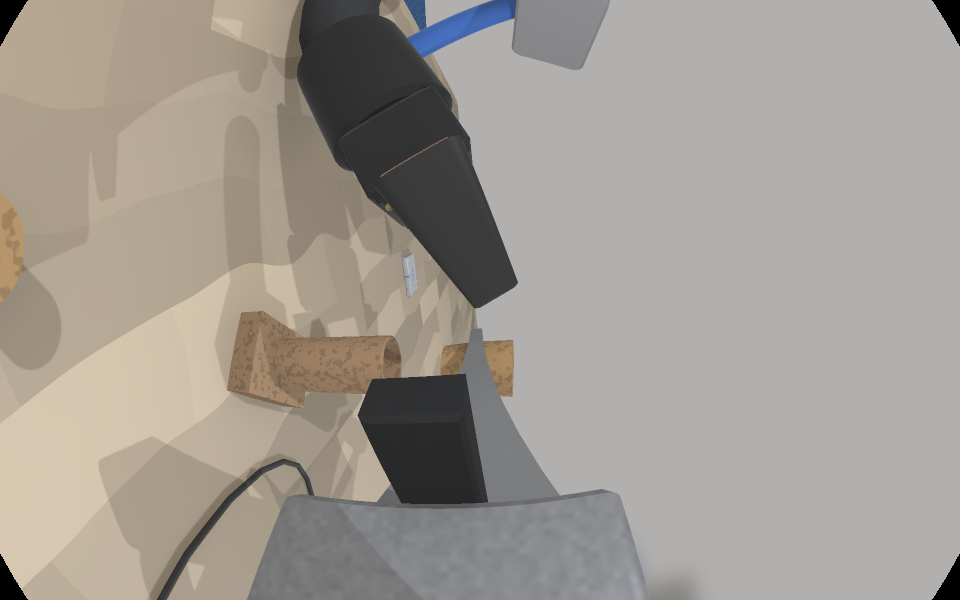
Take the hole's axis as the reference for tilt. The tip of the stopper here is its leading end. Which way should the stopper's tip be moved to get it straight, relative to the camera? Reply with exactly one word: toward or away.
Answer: toward
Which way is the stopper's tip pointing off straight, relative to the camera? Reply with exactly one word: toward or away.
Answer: away
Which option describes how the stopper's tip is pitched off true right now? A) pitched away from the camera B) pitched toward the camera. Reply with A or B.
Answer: A
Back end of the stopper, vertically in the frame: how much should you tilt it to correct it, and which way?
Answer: 4°, up
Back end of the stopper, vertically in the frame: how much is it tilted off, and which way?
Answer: 4°, down
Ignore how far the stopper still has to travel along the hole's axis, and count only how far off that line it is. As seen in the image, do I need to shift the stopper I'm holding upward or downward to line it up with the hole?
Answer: upward
